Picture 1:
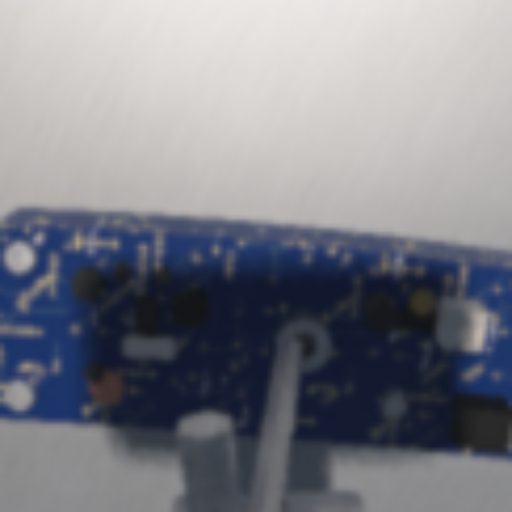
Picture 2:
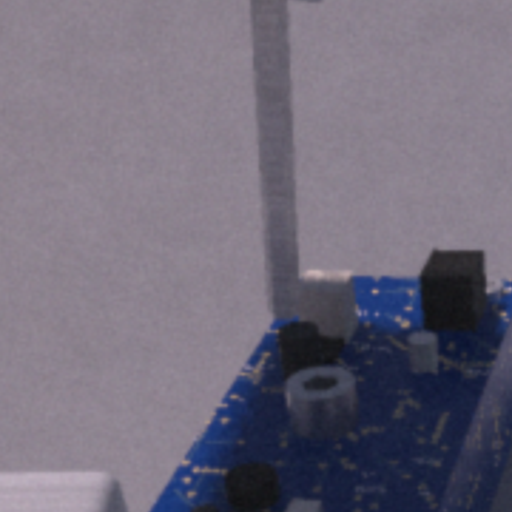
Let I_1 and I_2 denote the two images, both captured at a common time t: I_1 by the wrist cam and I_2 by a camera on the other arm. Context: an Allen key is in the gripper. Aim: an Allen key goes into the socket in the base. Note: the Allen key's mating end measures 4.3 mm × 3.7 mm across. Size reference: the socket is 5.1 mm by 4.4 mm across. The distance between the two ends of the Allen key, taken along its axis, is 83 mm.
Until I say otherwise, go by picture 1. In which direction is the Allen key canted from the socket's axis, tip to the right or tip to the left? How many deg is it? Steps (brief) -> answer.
Tip at [290, 349]
30 mm back along its center line: [277, 437]
If it were straight, that would be at [295, 417]
The difference has a component of 21.0 px to the left
At about 7.51 px/mm, that's 21.0 / 7.51 = 2.8 mm
Its back end leans asin(2.8 / 30) = 5° that way, so its tip points to the right
Final answer: right, 5 degrees

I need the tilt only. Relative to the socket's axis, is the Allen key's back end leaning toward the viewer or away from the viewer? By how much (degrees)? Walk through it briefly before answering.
Tip at [290, 349]
30 mm back along its center line: [277, 437]
If it were straight, that would be at [295, 417]
The difference has a component of 19.2 px away from the viewer
At about 7.02 px/mm, that's 19.2 / 7.02 = 2.7 mm
Its back end leans asin(2.7 / 30) = 5° that way, so its tip points toward the viewer
Final answer: away, 5 degrees

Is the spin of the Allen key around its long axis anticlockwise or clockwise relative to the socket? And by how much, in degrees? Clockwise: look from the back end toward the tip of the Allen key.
Unclear from this view: probably between 3 degrees clockwise and 37 degrees anticlockwise. A closer look or another angle would help.

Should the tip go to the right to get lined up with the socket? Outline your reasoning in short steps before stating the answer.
Tip at [290, 349], socket at [303, 346]
Gap along the axis ≈ 11.6 mm
Pushed straight in, it lands at [288, 329]
Its miss has a component of 13.0 px to the left
Scale that way ≈ 5.79 px/mm
Offset = 13.0 / 5.79 = 2.2 mm
Final answer: yes

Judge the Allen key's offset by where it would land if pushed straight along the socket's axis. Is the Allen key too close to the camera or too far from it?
Too close

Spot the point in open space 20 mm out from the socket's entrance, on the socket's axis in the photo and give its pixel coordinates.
[308, 384]

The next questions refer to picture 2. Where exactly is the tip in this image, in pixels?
[284, 313]

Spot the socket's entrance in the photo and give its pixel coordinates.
[320, 382]

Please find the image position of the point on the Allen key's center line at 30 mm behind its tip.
[273, 94]

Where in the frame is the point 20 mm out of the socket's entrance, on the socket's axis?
[302, 245]

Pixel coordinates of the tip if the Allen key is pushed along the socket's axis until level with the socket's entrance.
[295, 391]
